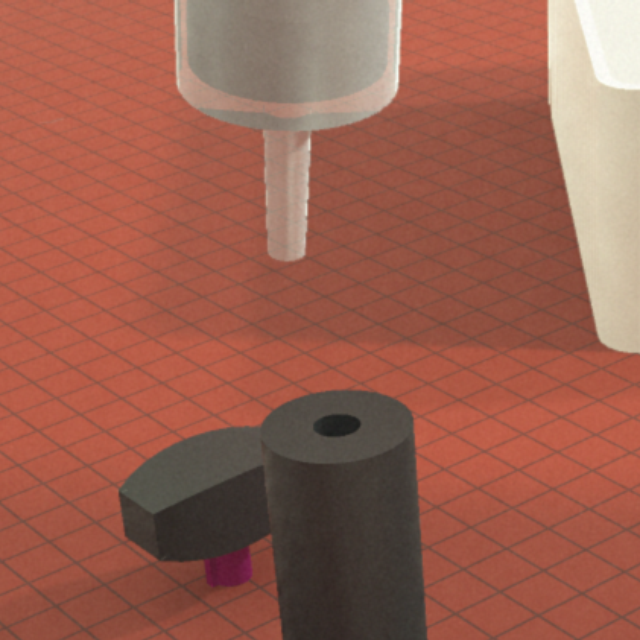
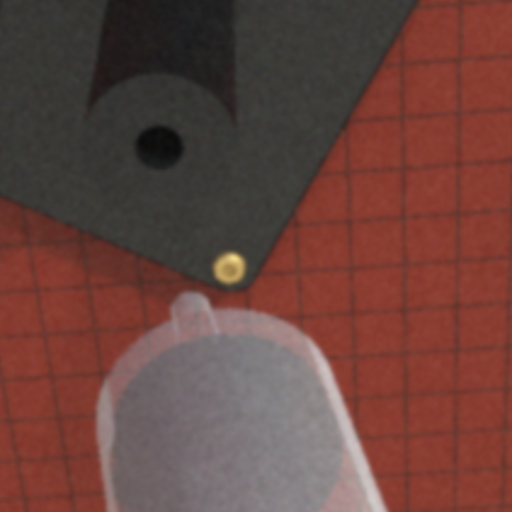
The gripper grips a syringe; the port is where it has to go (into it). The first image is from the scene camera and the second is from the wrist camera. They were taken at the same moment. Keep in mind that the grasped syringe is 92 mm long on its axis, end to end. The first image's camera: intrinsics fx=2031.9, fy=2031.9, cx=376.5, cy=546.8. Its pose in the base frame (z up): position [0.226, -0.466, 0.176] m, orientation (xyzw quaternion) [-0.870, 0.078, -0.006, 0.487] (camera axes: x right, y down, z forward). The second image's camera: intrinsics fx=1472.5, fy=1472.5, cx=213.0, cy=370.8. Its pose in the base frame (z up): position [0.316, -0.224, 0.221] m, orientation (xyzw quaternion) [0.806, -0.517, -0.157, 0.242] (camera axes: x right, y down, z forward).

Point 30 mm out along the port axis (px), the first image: x=316, y=192
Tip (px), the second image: x=190, y=309
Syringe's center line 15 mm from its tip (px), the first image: x=287, y=128
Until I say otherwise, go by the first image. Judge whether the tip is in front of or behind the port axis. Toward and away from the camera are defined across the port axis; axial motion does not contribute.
In front
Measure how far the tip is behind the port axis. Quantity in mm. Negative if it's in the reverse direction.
-6.8
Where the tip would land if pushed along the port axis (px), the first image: x=305, y=455
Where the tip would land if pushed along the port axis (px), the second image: x=193, y=198
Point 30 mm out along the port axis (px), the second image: x=149, y=271
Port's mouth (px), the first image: x=336, y=425
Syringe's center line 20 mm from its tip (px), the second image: x=216, y=411
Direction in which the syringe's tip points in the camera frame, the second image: [-0.14, -0.53, 0.84]
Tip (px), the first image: x=286, y=251
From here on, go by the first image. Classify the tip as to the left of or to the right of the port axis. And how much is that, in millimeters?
Left, 4.0 mm
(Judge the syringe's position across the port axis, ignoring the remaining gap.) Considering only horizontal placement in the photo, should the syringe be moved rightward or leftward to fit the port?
It should be moved rightward.
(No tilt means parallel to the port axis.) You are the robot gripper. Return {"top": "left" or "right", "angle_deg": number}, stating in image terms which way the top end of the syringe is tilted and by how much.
{"top": "right", "angle_deg": 5.2}
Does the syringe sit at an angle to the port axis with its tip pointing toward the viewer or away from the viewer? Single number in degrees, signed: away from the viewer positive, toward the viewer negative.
6.6
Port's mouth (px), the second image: x=159, y=147
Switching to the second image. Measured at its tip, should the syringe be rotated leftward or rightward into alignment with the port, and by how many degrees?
Rightward, 8.2°
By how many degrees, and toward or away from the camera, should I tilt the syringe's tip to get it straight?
1.9 degrees, toward the camera.
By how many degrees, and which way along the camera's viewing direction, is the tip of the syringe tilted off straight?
1.9° away from the camera
